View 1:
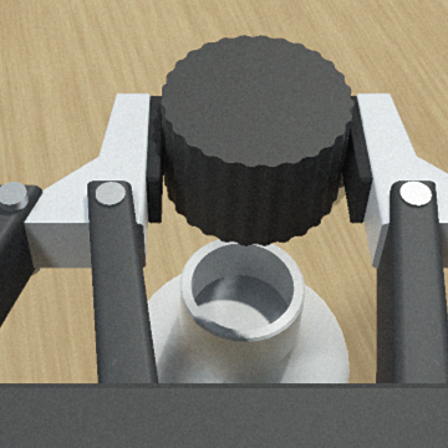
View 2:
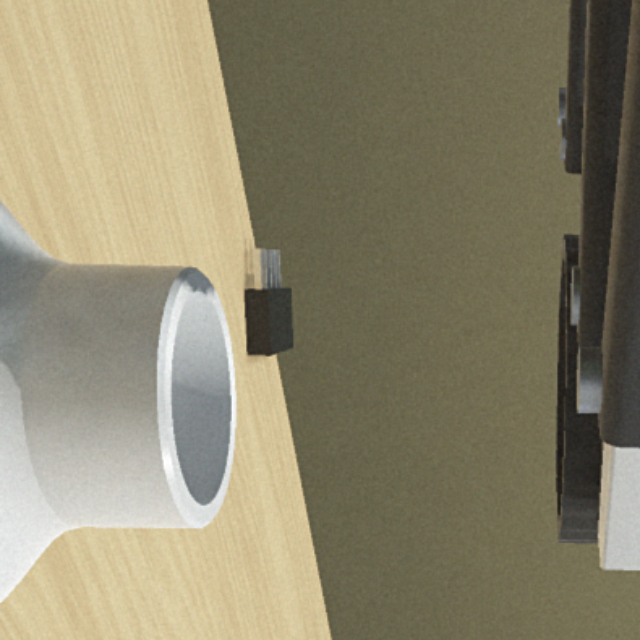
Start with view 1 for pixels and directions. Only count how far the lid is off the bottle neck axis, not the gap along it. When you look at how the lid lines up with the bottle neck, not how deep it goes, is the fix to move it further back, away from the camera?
Yes
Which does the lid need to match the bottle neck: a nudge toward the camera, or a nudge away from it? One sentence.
It needs a nudge away from the camera.
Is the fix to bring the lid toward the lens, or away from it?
Away from the lens, 2 mm.
